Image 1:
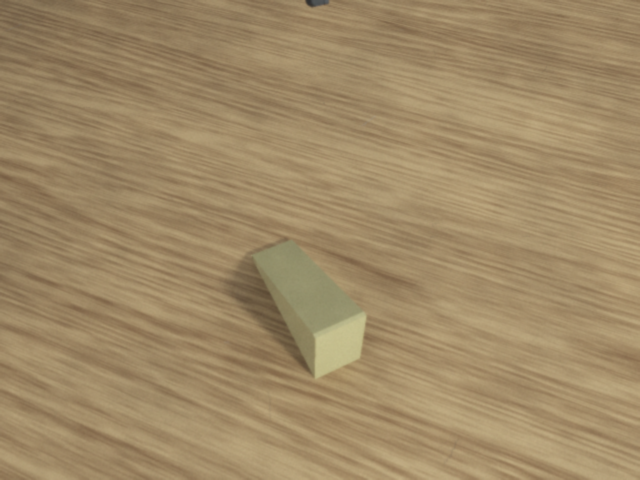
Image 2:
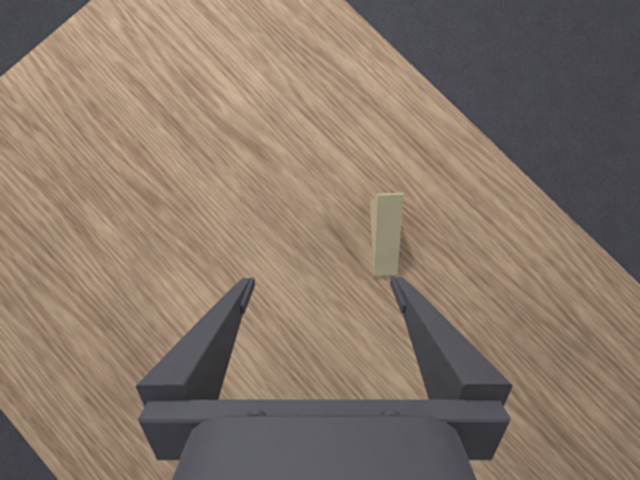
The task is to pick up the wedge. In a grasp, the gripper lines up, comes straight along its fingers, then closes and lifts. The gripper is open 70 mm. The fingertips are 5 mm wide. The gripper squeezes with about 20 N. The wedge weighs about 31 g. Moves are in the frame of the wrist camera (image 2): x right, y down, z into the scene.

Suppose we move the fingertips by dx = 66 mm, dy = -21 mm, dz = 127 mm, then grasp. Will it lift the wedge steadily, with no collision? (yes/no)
yes

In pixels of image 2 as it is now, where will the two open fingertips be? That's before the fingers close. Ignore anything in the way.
[352, 240] and [423, 240]

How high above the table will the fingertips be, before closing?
4 mm
